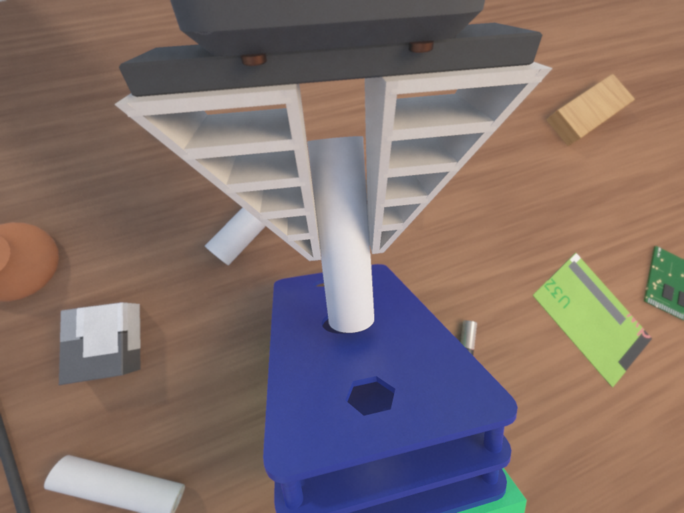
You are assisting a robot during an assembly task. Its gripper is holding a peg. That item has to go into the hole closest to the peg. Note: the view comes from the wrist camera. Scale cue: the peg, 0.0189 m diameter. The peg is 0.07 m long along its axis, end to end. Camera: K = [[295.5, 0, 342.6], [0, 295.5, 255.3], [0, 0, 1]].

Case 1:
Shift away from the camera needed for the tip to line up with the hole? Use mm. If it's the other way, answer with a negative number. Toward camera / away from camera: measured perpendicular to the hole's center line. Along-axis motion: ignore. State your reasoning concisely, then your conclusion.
Tip at (351, 319), hole at (343, 320)
Gap along the axis ≈ 5.9 mm
Pushed straight in, it lands at (352, 331)
Its miss has a component of 11.3 px towards the camera
Scale that way ≈ 1.28 px/mm
Offset = 11.3 / 1.28 = 8.8 mm
Answer: 8.8
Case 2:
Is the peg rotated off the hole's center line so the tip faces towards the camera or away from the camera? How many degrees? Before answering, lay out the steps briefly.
If it were straight, the peg would be seen about 58° from end-on
It's seen about 58° from end-on
Its rear end leans 58 - 58 = 0°
Answer: 0°
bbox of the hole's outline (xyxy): [321, 309, 364, 333]
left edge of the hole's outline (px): (321, 323)
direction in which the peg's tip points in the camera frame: [0.09, 0.94, 0.33]
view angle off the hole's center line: 58°
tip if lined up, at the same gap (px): (342, 309)
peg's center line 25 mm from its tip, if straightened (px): (346, 263)
